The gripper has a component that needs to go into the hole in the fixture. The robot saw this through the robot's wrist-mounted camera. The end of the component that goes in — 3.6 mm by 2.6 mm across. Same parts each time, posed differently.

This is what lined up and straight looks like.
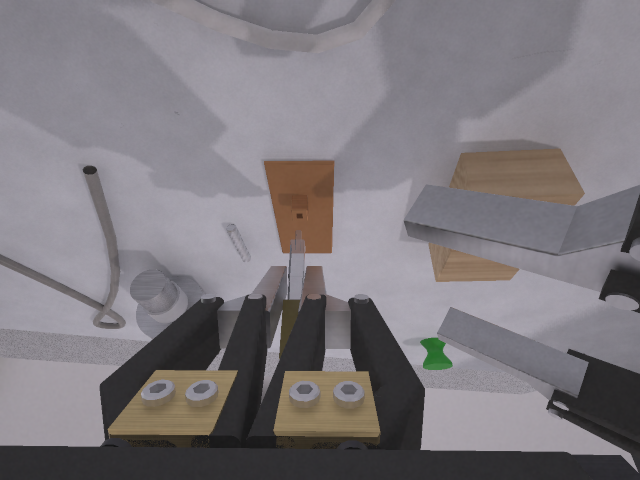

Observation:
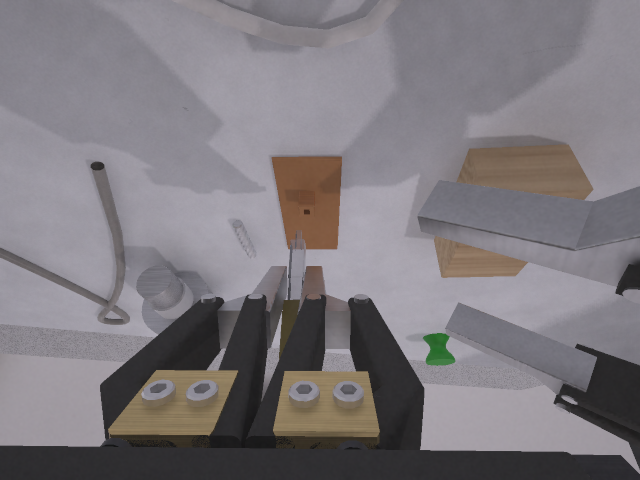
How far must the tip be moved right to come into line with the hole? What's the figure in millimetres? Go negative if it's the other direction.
+3.3
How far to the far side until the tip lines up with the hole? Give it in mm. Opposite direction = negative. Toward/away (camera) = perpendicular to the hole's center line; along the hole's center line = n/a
-0.7
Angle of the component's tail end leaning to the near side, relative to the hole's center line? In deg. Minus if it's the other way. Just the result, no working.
0.0
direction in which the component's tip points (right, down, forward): [0.01, -0.84, 0.54]

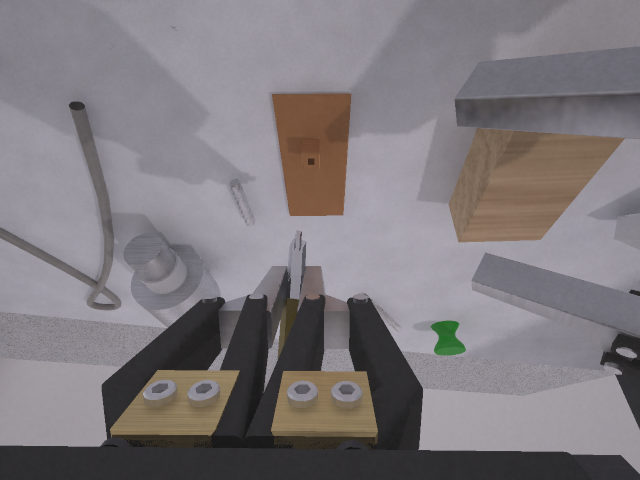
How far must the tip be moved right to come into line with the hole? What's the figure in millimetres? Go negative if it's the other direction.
+4.3
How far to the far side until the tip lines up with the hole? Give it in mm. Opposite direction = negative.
-27.7
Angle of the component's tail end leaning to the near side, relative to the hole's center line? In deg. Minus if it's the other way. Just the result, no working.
+0.4
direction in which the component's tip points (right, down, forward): [0.01, -0.83, 0.56]

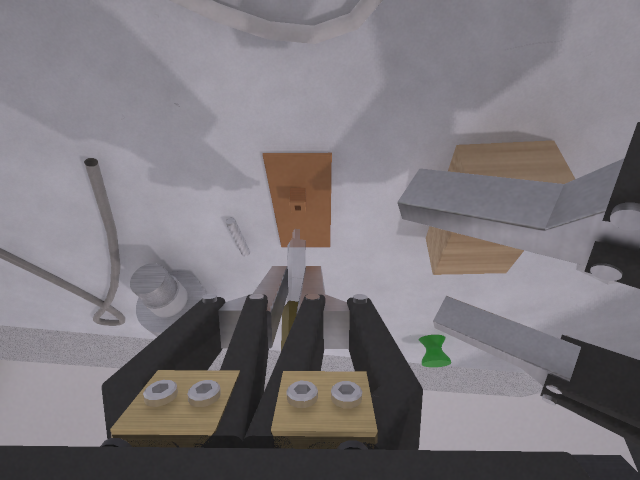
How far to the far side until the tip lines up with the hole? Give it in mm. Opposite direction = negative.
+1.2
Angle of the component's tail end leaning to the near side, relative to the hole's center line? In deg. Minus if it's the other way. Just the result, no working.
-4.3
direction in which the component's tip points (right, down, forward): [-0.02, -0.87, 0.49]

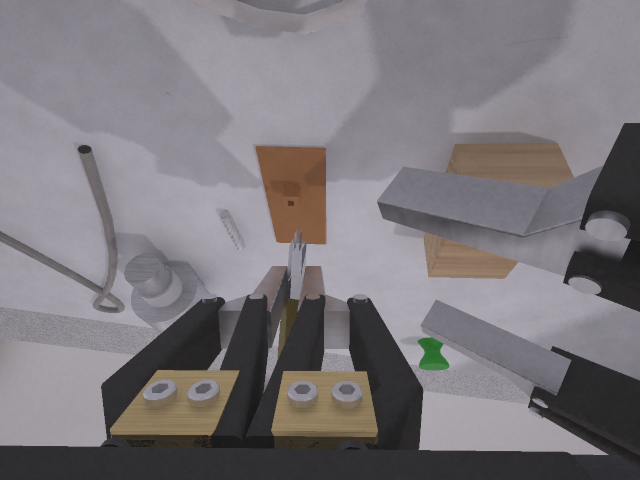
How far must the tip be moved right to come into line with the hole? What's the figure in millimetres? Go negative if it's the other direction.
-5.4
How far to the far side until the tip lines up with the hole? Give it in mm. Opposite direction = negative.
-3.3
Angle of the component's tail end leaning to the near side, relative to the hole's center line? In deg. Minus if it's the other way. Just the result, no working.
+0.6
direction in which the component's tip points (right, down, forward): [0.01, -0.83, 0.55]

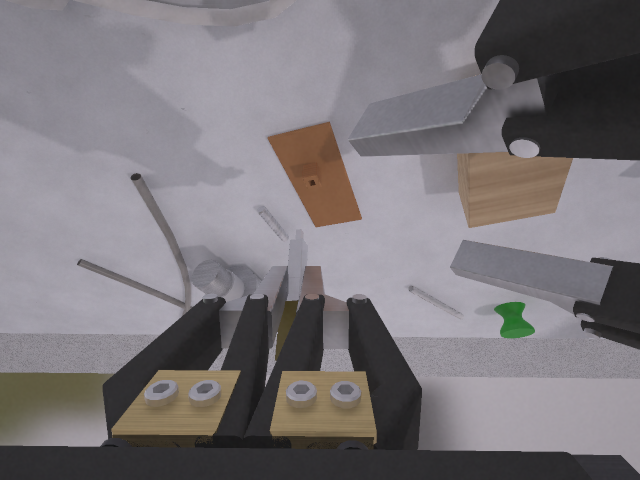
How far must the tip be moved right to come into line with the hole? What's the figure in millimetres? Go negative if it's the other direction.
+5.0
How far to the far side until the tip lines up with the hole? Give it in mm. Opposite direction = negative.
-1.2
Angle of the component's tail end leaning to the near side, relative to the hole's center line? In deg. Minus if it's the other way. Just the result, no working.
-2.6
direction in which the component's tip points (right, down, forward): [0.03, -0.86, 0.51]

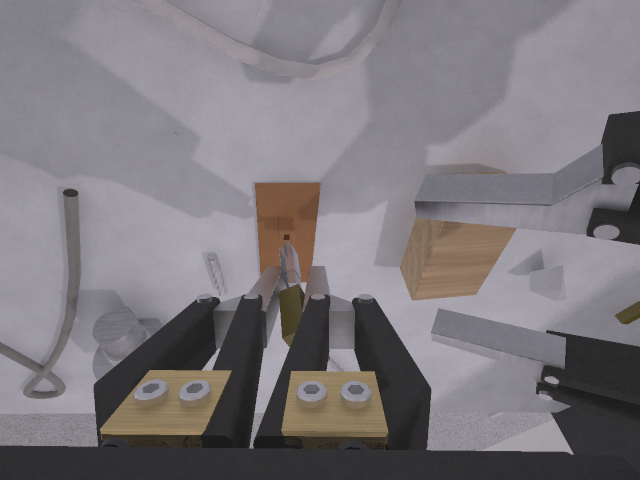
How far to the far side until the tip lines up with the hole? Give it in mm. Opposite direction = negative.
+1.6
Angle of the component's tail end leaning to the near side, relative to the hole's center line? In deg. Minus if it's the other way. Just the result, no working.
+10.4
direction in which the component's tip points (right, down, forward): [-0.15, -0.57, 0.81]

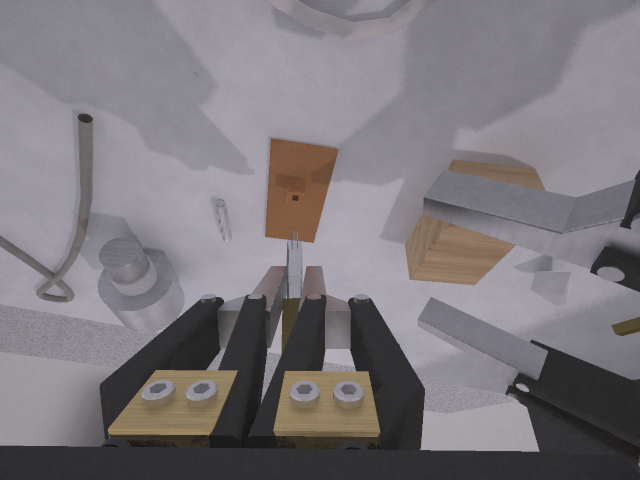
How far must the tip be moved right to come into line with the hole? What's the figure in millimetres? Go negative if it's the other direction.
-1.4
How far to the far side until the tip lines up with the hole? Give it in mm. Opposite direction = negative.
-3.1
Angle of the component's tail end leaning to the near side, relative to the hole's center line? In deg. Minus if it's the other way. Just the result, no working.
+1.1
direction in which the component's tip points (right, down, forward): [-0.04, -0.81, 0.58]
